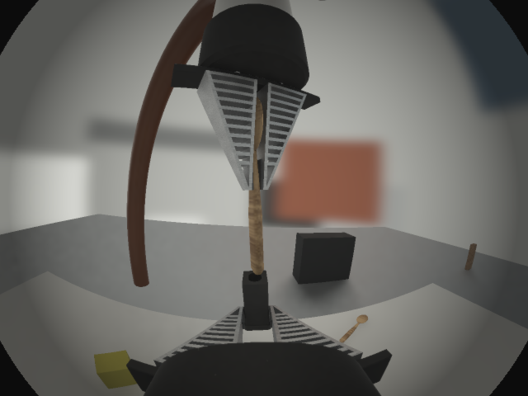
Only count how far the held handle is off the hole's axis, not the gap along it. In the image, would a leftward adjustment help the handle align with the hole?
Yes

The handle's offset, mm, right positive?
2.1 mm

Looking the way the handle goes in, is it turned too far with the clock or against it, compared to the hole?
Against it

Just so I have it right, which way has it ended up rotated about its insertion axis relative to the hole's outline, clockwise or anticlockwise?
Anticlockwise

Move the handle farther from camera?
No

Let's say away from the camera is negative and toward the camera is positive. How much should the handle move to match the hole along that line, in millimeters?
+6.3 mm
